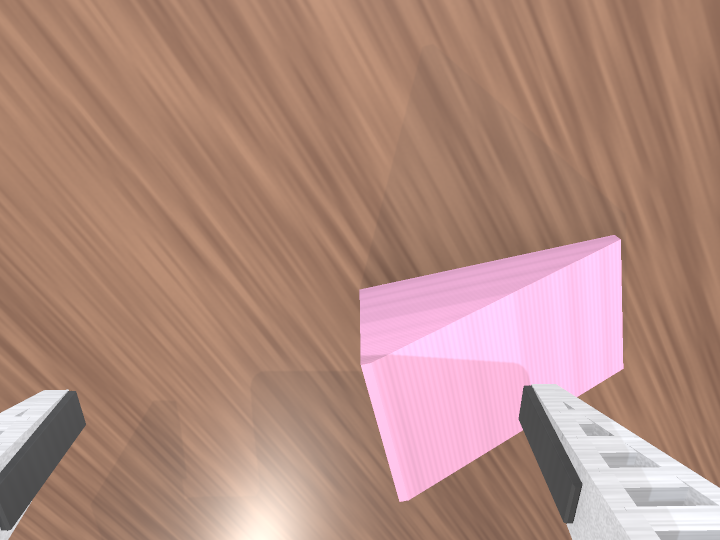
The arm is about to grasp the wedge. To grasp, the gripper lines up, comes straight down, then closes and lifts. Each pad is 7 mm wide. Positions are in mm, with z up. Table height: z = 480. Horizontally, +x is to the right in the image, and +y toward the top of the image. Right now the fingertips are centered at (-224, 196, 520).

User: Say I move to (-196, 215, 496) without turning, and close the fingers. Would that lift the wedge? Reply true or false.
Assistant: false

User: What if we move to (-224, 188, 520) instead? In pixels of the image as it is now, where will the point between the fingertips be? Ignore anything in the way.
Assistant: (303, 439)

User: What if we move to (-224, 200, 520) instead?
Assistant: (300, 386)

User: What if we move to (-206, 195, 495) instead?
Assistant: (393, 333)

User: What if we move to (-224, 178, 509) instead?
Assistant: (310, 437)

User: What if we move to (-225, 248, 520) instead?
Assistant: (274, 79)
